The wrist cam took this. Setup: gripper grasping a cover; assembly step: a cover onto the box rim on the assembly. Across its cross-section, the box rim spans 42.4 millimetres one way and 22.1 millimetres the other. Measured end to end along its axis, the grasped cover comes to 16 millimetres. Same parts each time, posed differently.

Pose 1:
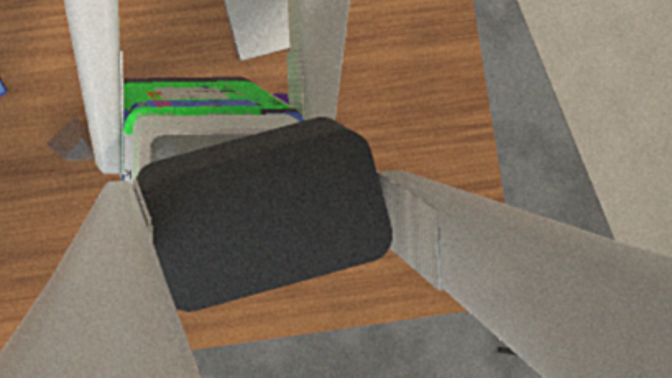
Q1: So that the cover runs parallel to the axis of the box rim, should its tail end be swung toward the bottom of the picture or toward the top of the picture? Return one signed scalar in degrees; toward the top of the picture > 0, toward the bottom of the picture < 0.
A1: 0

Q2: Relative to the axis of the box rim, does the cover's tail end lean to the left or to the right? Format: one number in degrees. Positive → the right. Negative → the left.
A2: 0

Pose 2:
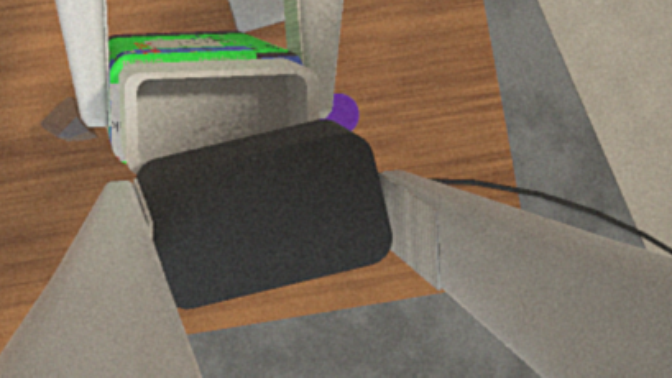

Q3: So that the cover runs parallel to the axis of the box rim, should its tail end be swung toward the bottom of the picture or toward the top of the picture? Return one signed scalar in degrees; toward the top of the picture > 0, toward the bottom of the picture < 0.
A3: 0

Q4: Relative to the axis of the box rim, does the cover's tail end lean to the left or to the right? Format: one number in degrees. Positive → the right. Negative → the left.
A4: 0

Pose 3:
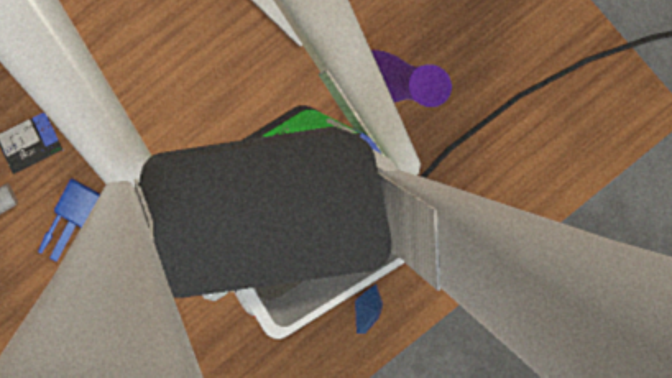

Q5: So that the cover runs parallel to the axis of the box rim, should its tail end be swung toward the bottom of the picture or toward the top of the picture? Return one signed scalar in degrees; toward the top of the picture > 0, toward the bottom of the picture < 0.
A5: -3

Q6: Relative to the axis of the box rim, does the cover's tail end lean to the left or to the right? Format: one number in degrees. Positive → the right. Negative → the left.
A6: -3

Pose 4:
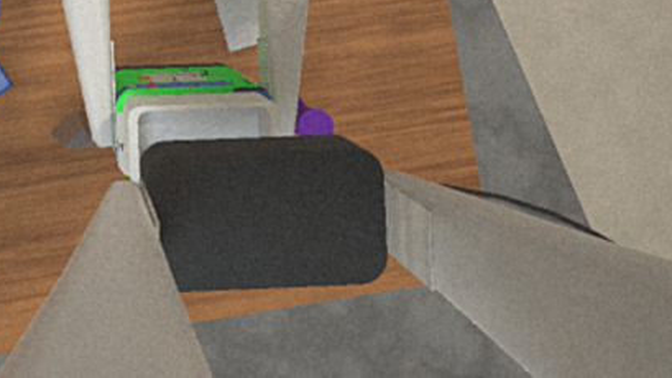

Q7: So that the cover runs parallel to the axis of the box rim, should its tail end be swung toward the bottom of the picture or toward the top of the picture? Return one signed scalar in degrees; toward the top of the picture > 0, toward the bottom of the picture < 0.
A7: 0

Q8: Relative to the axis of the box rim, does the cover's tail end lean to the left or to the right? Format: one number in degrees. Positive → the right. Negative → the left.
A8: 0

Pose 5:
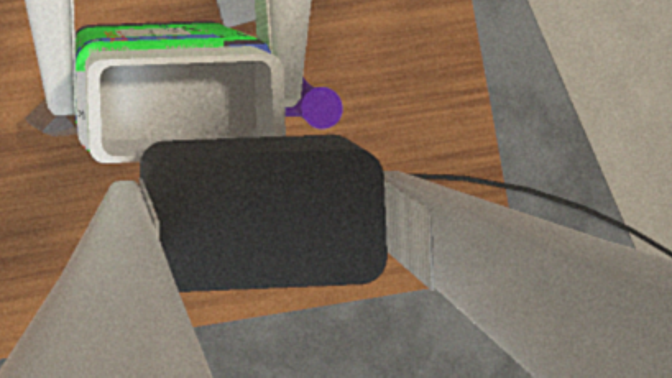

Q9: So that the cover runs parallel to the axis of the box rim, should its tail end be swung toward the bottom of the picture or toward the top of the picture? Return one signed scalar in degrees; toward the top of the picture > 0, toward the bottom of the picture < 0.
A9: 0

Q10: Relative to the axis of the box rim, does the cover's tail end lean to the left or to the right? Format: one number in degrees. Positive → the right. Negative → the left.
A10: 0

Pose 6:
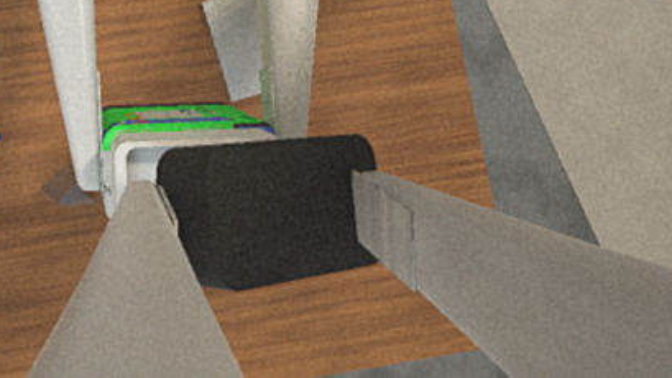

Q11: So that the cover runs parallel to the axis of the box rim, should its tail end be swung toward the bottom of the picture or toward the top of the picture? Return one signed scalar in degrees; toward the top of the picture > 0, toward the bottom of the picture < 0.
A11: -8

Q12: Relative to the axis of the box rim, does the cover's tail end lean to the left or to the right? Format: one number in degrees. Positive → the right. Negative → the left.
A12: +31

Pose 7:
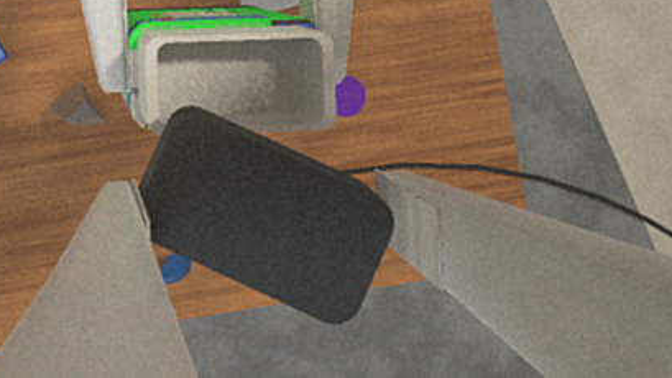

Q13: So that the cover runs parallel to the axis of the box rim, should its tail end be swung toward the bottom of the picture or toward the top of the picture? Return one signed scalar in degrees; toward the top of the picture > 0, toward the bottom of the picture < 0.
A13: 0

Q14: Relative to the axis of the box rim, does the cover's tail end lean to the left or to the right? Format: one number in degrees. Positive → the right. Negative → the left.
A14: -5

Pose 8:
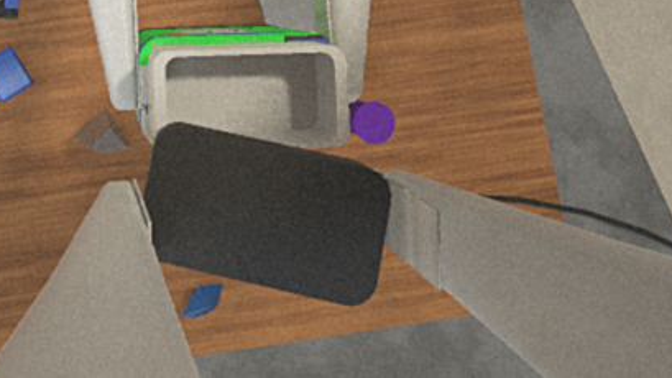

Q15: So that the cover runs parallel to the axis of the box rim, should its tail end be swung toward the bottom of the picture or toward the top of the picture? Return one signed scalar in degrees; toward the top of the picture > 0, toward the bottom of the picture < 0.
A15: -3

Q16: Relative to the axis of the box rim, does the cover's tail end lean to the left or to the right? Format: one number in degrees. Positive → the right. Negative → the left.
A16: -4
